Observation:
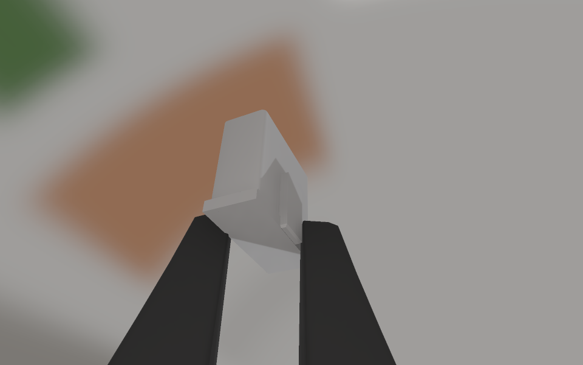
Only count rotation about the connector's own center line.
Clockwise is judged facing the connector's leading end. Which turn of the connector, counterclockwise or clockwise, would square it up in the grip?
Counterclockwise
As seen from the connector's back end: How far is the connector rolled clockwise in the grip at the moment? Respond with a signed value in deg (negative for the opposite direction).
-28
